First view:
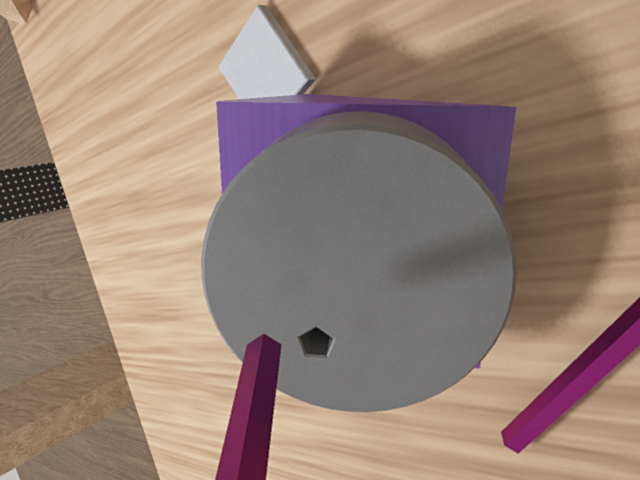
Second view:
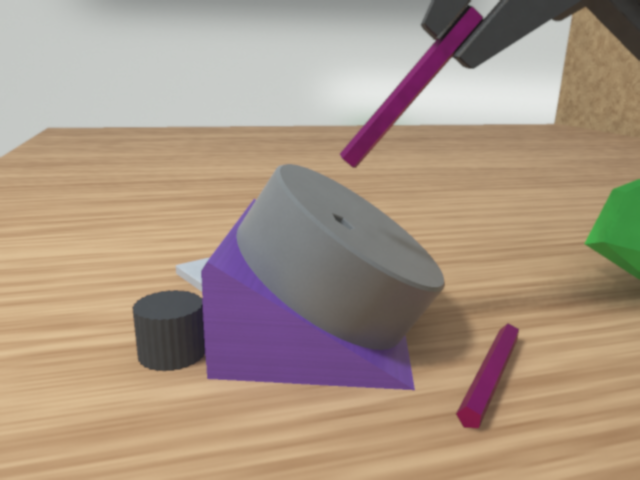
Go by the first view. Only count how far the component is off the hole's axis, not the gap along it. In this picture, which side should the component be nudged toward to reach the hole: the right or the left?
It should be nudged toward the right.

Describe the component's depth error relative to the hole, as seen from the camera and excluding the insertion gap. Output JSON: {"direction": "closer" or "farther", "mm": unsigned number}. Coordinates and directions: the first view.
{"direction": "closer", "mm": 6.6}

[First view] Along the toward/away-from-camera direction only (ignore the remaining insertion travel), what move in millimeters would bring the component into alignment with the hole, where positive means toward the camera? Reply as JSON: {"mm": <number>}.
{"mm": -6.6}

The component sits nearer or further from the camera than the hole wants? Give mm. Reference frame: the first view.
Nearer, 6.6 mm.

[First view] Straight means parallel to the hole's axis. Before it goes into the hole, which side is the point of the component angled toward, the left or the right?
It's angled toward the left.
